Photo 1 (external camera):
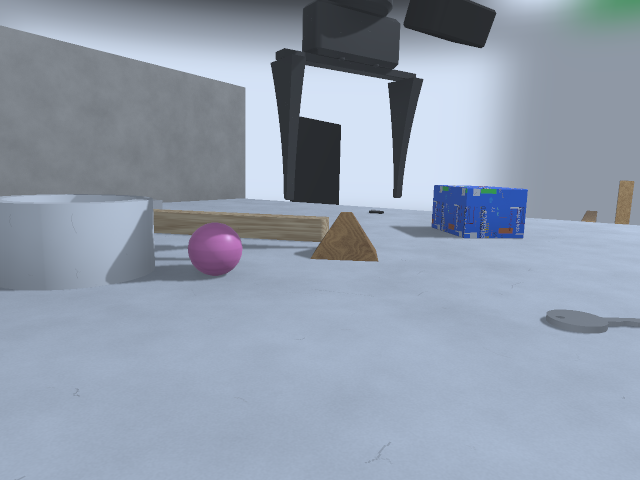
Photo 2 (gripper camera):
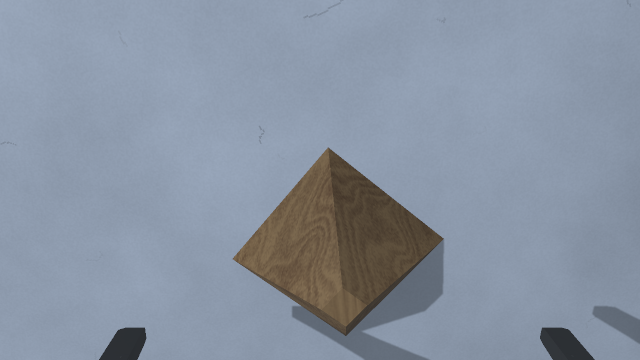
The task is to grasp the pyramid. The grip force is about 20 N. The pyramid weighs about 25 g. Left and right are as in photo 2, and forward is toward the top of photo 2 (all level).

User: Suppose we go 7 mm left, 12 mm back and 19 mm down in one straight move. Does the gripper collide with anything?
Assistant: No
